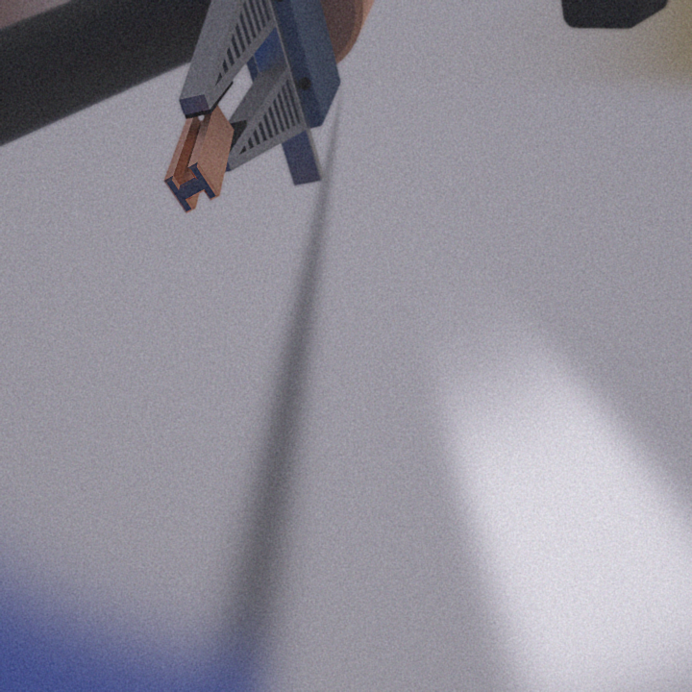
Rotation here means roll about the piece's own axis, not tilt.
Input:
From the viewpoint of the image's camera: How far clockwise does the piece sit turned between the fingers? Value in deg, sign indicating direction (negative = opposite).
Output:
-13
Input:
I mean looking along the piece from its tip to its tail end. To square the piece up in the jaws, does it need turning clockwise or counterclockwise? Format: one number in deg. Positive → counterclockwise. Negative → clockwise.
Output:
-13
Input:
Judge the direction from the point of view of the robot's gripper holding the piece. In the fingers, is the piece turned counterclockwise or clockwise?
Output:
Clockwise
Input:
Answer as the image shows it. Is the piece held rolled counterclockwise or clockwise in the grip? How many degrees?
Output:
Counterclockwise, 13 deg
